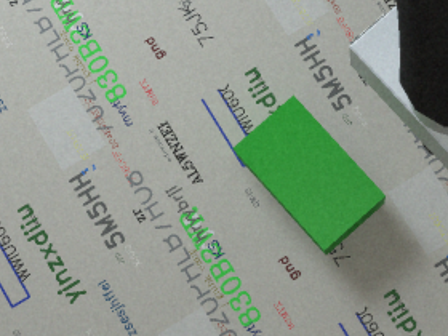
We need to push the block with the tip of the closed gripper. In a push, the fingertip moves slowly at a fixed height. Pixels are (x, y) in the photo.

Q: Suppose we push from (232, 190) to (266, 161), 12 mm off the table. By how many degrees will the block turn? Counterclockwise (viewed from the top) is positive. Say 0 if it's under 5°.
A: -16
